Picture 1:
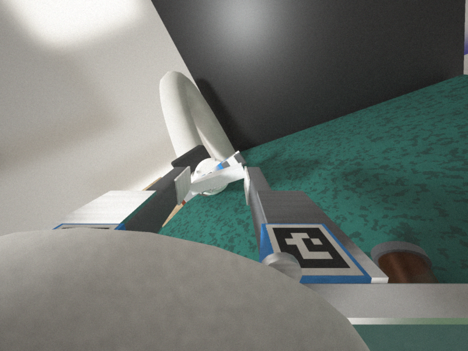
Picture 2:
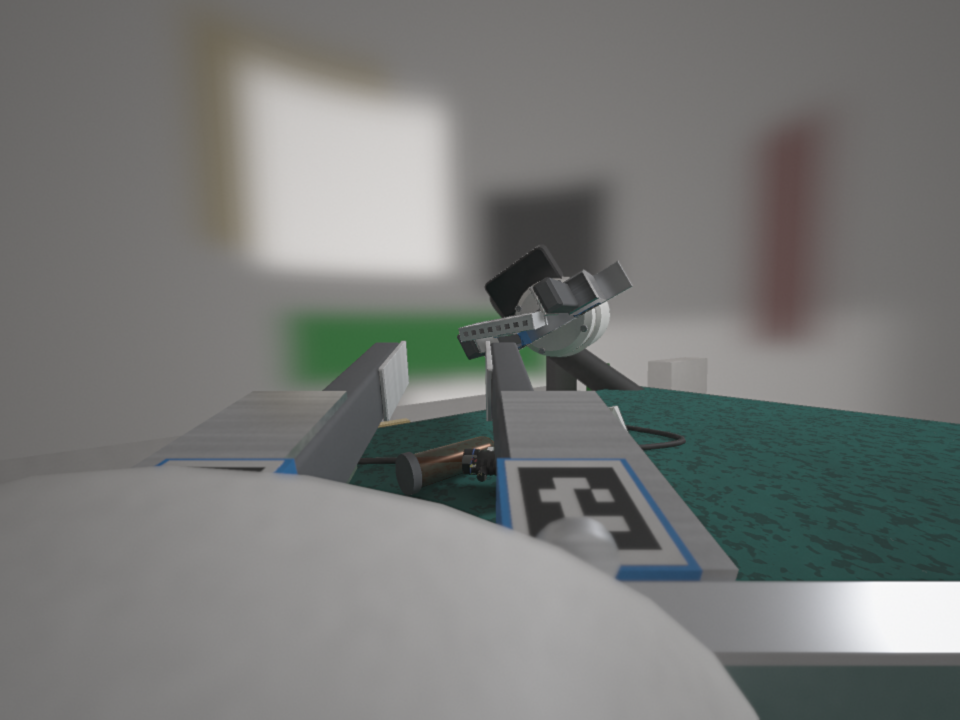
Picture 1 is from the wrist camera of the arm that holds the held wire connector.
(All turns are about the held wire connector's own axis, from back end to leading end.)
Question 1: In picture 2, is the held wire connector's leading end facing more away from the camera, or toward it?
toward
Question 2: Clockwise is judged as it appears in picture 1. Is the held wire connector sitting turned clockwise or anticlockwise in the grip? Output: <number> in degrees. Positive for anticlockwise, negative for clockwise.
20
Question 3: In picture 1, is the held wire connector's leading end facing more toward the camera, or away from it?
away
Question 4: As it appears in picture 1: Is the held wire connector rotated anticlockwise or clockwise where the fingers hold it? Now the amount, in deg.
anticlockwise, 20°
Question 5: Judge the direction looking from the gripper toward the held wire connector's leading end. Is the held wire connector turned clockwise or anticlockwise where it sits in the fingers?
anticlockwise
